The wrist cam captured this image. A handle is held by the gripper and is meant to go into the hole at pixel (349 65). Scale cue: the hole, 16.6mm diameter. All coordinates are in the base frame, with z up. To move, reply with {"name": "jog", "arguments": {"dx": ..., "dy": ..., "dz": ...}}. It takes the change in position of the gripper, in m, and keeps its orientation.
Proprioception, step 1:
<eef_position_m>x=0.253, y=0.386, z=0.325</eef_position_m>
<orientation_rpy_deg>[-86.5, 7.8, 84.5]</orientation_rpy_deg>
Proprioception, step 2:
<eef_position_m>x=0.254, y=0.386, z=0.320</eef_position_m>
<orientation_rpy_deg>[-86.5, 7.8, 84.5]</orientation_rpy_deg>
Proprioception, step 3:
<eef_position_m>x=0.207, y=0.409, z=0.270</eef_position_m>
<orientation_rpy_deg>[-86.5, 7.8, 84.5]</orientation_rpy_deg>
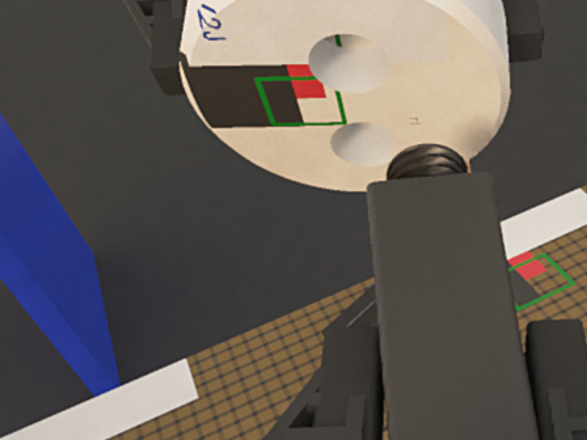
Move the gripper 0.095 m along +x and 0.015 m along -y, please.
{"name": "jog", "arguments": {"dx": 0.095, "dy": -0.015, "dz": 0.000}}
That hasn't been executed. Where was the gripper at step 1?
x=0.253, y=0.386, z=0.325
